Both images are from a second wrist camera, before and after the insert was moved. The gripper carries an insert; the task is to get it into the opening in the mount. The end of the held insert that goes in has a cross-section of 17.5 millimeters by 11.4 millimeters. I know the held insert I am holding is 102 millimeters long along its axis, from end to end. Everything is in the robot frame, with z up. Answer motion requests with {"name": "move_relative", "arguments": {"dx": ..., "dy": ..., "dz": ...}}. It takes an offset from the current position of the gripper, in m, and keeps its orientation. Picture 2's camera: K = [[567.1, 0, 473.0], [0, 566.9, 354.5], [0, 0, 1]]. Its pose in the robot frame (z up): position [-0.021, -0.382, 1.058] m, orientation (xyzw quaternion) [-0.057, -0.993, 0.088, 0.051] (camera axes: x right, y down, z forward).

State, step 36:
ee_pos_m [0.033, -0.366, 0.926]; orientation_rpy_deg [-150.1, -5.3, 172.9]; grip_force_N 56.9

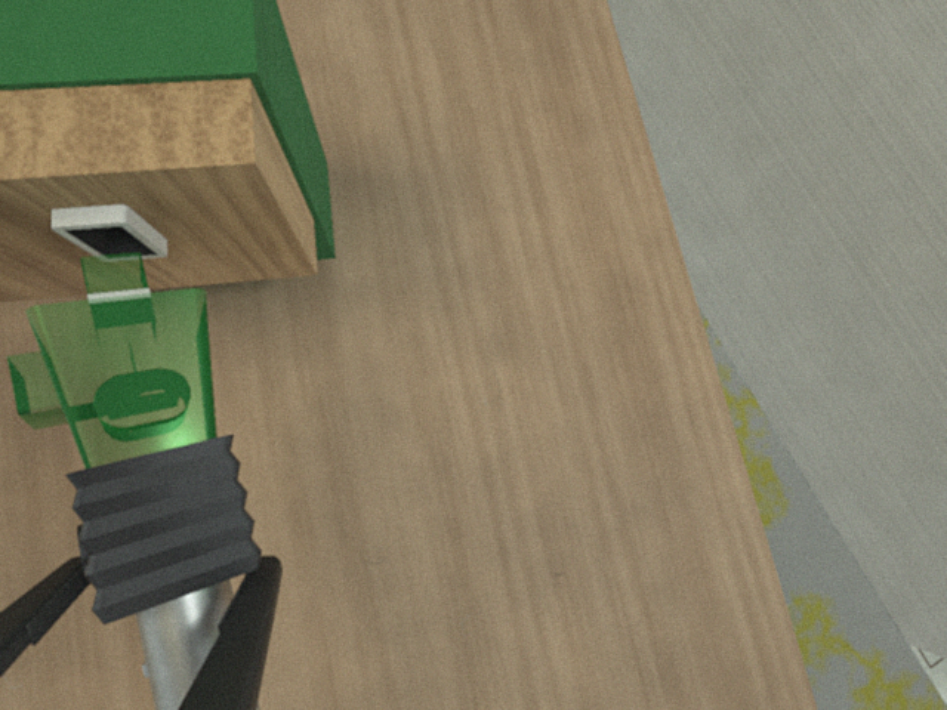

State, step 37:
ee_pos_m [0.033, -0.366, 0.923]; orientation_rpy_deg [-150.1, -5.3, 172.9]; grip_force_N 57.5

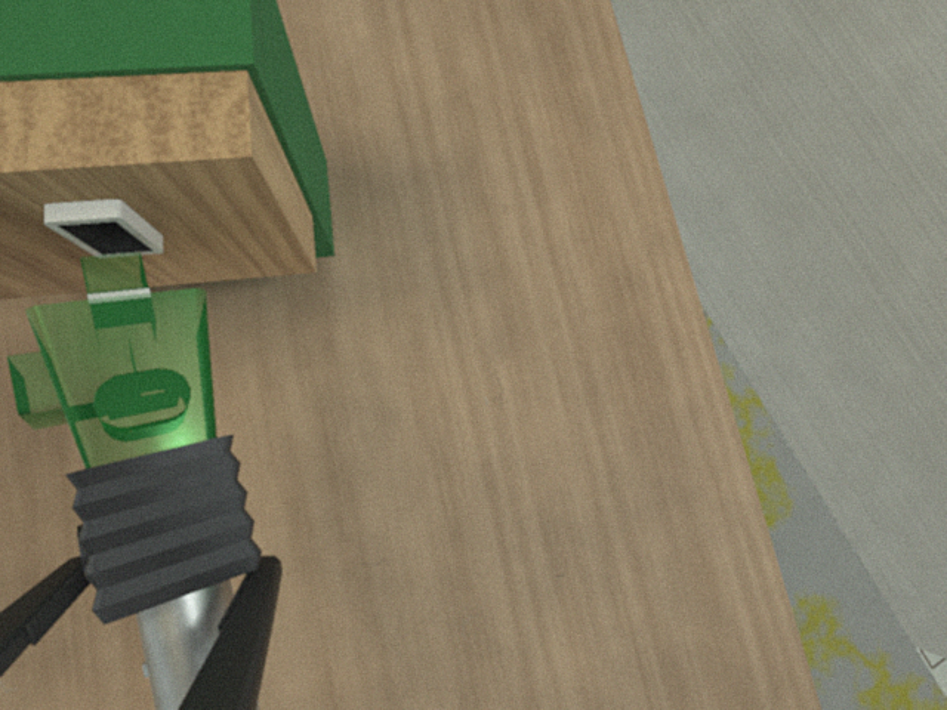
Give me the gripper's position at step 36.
[0.033, -0.366, 0.926]
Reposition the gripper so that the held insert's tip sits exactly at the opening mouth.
{"name": "move_relative", "arguments": {"dx": 0.001, "dy": -0.008, "dz": -0.001}}
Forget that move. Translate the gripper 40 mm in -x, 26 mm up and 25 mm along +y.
{"name": "move_relative", "arguments": {"dx": -0.040, "dy": 0.025, "dz": 0.026}}
